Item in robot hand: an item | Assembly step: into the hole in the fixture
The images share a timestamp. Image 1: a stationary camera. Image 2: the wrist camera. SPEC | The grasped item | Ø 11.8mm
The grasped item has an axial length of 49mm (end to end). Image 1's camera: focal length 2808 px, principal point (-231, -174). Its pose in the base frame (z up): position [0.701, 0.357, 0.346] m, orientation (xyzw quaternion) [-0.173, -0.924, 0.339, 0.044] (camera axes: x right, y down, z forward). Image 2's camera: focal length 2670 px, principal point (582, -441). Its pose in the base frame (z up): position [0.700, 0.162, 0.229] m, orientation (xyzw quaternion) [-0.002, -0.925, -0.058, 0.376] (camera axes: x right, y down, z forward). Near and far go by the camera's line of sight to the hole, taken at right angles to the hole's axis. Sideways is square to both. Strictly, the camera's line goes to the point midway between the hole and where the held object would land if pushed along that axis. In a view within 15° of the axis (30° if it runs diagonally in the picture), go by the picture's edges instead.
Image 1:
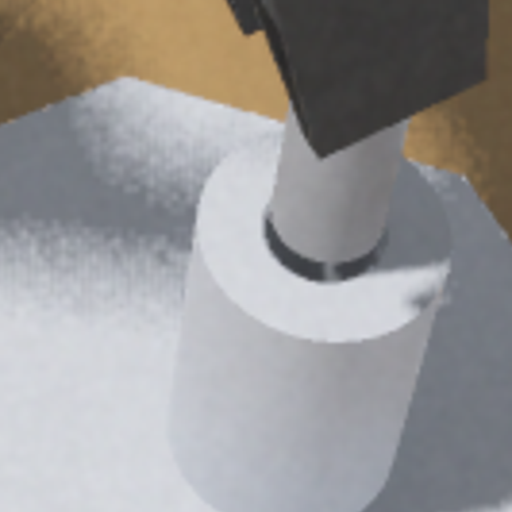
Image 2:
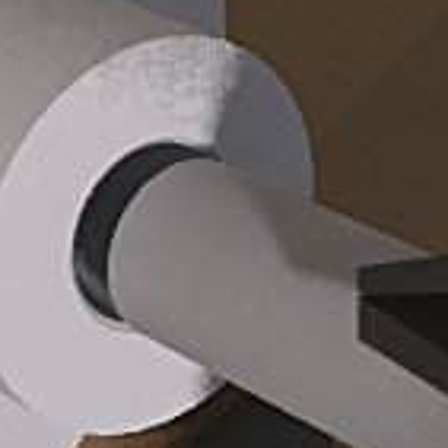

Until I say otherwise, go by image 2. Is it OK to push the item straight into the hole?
Yes. It's lined up and straight, so guide it straight in.
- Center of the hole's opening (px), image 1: (323, 230)
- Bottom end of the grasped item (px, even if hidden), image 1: (325, 222)
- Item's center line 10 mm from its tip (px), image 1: (336, 169)
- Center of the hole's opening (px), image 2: (155, 234)
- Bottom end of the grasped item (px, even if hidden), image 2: (170, 241)
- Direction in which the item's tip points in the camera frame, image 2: [-0.70, -0.10, 0.71]
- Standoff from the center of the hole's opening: 1.7 mm
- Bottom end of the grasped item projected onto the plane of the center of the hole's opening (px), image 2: (155, 234)
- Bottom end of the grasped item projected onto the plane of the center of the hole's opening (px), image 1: (323, 230)
